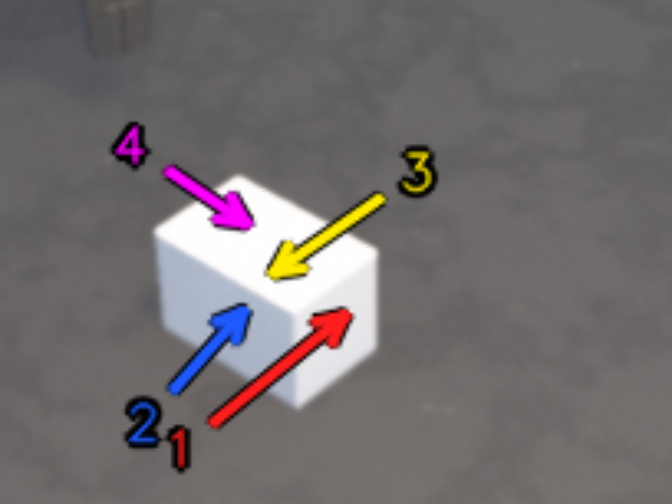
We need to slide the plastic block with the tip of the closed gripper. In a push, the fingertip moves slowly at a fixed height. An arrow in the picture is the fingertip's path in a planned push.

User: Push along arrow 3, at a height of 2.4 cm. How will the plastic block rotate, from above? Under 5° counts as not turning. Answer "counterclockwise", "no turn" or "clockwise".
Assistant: no turn
